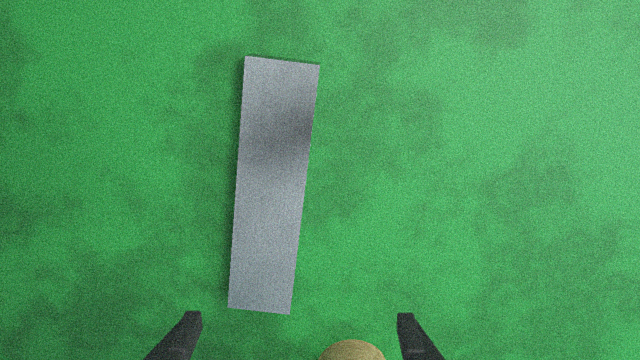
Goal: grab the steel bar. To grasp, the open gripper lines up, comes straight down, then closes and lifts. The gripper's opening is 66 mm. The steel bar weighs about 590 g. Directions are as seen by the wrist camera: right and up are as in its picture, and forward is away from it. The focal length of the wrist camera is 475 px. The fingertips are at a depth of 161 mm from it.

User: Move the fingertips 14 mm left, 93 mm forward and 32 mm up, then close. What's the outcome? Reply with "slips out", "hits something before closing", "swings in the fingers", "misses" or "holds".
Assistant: holds
